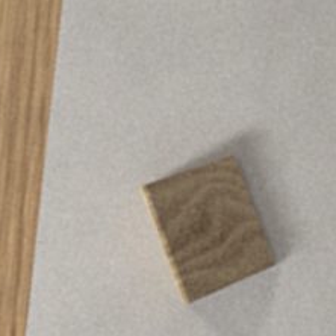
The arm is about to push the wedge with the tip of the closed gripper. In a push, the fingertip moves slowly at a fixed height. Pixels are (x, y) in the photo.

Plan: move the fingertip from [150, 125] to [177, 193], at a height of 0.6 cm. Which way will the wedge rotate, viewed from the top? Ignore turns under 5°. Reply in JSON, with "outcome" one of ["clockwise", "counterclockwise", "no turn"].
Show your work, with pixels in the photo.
In the photo, it goes mostly down.
The center of mass is at [196, 231].
The push's line passes through the center of mass.
Pushing down, through the center of mass, slides it with almost no turn.
Answer: {"outcome": "no turn"}
